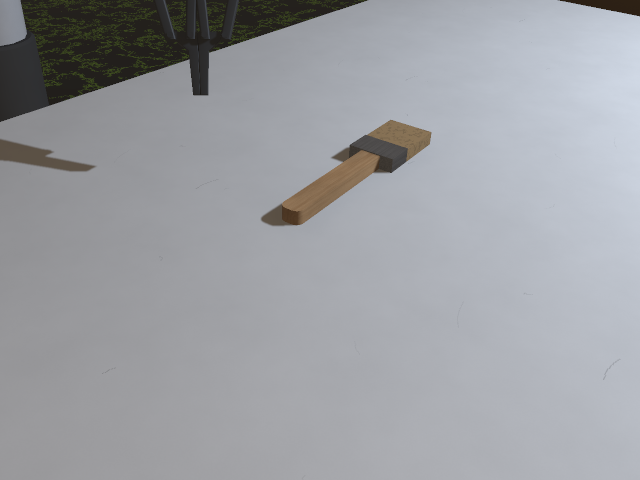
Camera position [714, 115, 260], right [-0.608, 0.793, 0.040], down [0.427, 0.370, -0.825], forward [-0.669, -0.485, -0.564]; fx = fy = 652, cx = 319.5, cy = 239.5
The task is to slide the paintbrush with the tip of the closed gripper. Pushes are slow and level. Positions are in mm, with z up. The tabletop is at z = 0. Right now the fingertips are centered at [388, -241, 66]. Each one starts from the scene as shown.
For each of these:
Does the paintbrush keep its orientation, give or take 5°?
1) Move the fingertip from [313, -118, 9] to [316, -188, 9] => No.
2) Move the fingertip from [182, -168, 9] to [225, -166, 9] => Yes.
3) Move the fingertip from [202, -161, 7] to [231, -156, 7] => Yes.
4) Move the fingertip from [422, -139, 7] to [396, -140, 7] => Yes.
